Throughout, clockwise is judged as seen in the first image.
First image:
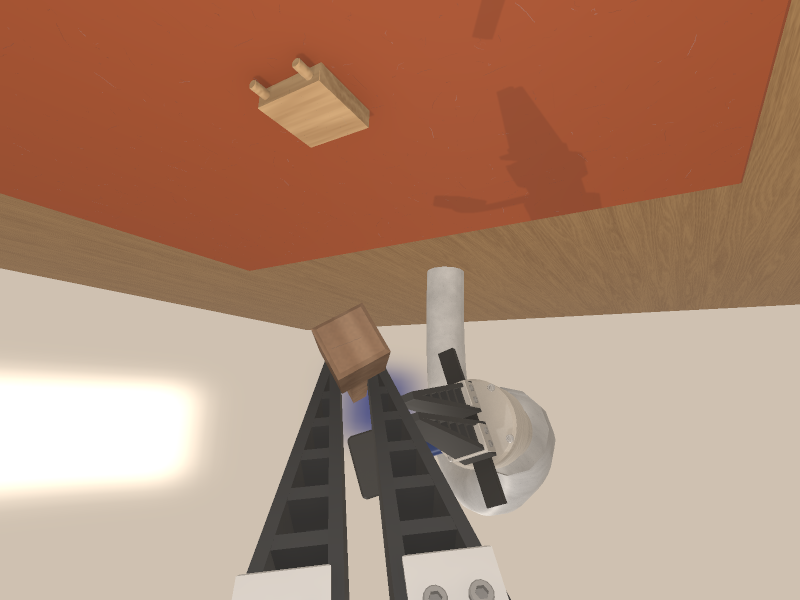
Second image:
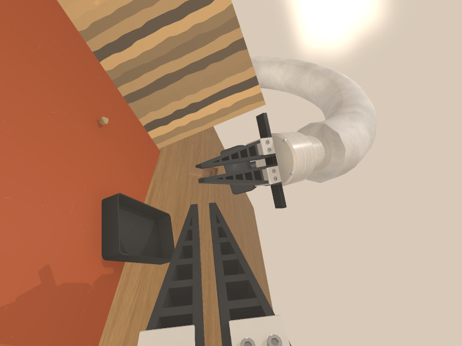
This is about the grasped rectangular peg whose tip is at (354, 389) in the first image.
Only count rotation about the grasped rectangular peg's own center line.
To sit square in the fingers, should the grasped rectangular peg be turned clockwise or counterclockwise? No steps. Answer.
Clockwise
